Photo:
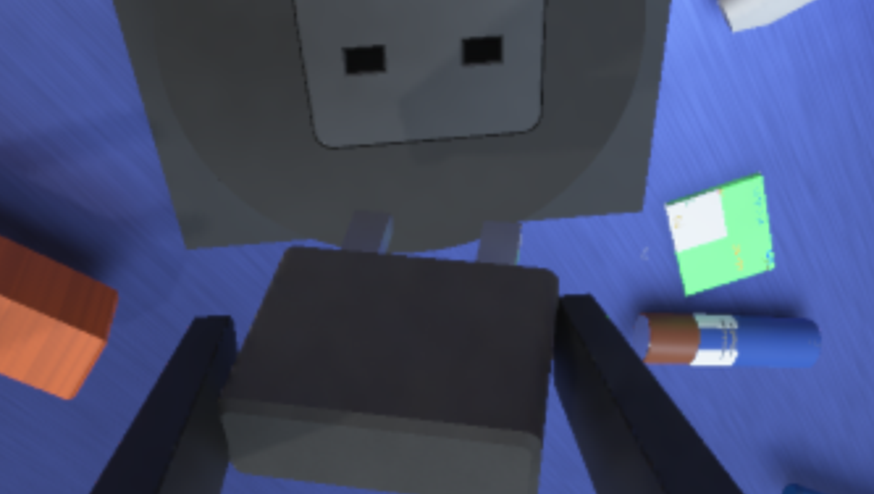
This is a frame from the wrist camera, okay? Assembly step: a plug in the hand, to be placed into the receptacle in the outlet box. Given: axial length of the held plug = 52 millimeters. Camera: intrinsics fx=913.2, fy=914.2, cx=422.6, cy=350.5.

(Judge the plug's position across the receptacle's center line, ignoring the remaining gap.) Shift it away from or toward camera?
Toward

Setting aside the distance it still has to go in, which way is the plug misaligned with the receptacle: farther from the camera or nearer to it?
Farther

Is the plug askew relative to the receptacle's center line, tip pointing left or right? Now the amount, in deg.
right, 13.5°

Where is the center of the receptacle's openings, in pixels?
(423,56)

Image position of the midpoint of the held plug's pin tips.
(438,224)

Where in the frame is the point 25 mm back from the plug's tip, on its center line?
(411,323)

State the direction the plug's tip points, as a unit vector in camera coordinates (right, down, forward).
[0.17, -0.69, 0.70]

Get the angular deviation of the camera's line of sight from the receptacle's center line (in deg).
26.3°

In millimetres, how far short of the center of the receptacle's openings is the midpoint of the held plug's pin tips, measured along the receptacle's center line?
34.6 mm

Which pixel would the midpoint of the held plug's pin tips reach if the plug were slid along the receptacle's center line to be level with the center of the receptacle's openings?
(424,120)
